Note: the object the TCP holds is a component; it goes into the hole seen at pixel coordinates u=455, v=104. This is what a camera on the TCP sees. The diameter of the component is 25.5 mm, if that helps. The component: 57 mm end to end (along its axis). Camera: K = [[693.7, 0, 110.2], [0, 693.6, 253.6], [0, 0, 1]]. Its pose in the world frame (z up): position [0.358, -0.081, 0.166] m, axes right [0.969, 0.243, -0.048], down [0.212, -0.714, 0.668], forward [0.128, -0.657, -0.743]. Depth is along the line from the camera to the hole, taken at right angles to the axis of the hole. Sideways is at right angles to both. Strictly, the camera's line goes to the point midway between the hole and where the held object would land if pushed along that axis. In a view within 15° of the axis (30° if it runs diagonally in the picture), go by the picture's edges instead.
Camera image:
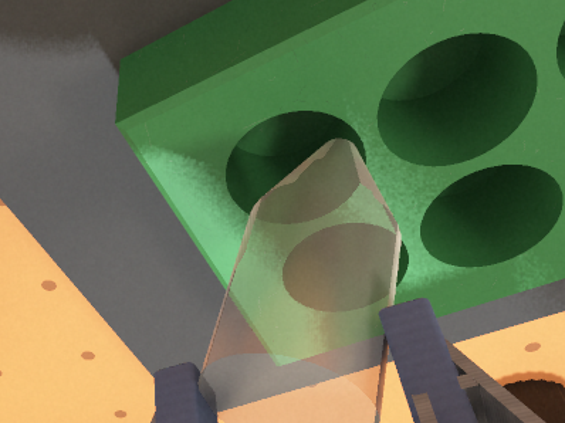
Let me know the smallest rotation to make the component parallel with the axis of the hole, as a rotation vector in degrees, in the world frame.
[-12, 14, 0]
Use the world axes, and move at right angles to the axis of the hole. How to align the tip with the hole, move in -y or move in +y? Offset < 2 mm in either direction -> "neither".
+y
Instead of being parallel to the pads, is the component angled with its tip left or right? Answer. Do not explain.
right
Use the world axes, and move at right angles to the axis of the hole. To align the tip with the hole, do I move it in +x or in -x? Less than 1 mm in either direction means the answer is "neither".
+x
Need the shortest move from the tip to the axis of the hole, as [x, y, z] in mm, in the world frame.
[16.0, 14.4, 0.0]
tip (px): [339, 151]
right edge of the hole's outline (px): [535, 66]
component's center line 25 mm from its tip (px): [319, 244]
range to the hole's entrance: 14.5 cm
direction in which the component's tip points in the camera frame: [0.34, -0.73, 0.60]
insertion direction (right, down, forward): [0.05, -0.67, 0.74]
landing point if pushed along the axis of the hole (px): [338, 148]
